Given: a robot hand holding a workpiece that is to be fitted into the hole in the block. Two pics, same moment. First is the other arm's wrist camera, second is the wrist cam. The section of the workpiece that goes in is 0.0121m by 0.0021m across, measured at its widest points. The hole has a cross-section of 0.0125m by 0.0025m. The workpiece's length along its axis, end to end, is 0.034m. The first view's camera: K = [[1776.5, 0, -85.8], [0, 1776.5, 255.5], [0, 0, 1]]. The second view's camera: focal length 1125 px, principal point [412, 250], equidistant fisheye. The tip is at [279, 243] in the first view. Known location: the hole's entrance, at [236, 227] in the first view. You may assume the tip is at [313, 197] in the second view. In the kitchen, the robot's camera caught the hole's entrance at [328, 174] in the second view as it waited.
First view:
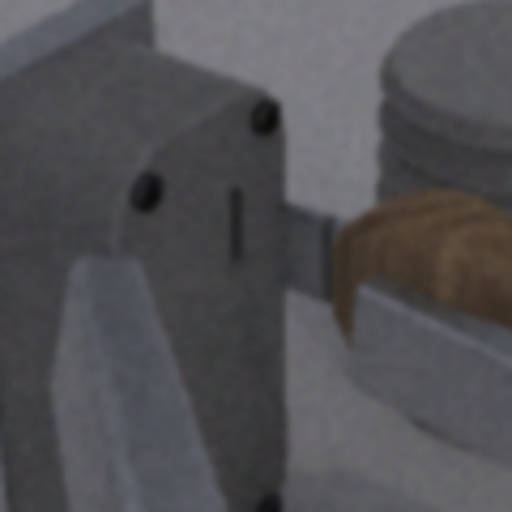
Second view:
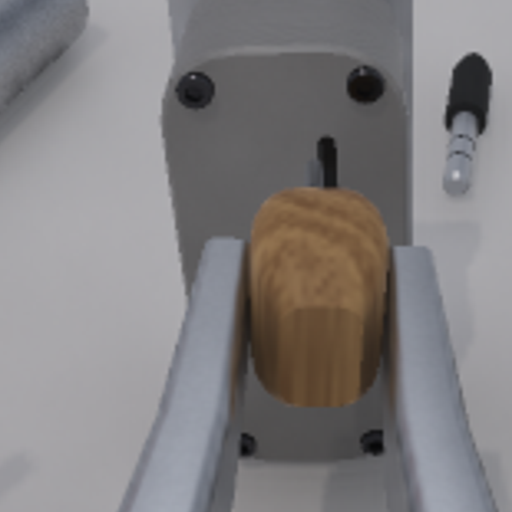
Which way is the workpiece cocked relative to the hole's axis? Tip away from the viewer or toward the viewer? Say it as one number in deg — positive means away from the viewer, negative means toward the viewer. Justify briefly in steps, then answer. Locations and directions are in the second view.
Tip at [313, 197]
30 mm back along its center line: [319, 335]
If it were straight, that would be at [305, 348]
The difference has a component of 12.6 px toward the viewer
At about 6.89 px/mm, that's 12.6 / 6.89 = 1.8 mm
Its back end leans asin(1.8 / 30) = 3° that way, so its tip points away from the viewer
=> 3

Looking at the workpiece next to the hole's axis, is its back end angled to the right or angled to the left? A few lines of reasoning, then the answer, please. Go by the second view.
Tip at [313, 197]
30 mm back along its center line: [319, 335]
If it were straight, that would be at [305, 348]
The difference has a component of 13.3 px to the right
At about 9.19 px/mm, that's 13.3 / 9.19 = 1.4 mm
Its back end leans asin(1.4 / 30) = 3° that way, so its tip points to the left
=> right

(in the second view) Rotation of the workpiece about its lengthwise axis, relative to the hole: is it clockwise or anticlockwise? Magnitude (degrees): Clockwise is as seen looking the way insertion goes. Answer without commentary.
clockwise, 5 degrees

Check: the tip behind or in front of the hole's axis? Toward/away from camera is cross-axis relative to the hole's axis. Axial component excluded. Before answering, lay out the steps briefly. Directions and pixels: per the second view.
The second view: tip at [313, 197], hole at [328, 174]
The first view: tip at [279, 243], hole at [236, 227]
Let g be the gap along the axis, d the offset away from the second view's camera, and s the offset to the right in the second view
s ≈ -1.9 mm
In the second view it looks 3.0 mm out along the axis: 0.54 g + 0.84 d + 0.01 s = 3.0
In the first view it looks 5.7 mm out along the axis: 0.84 g + 0.32 d + 0.44 s = 5.7
Solving: g = 8.5 mm, d = -1.9 mm
=> in front
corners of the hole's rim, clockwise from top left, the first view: [229, 192], [241, 183], [243, 261], [231, 270]
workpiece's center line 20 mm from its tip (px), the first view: [419, 289]
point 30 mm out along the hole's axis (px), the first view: [433, 312]
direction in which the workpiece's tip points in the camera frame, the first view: [-0.69, -0.28, 0.67]
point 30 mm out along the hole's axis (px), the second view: [323, 312]
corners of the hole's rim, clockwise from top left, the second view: [316, 137], [335, 136], [338, 211], [320, 211]
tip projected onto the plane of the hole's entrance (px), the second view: [314, 163]
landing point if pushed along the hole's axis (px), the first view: [227, 220]
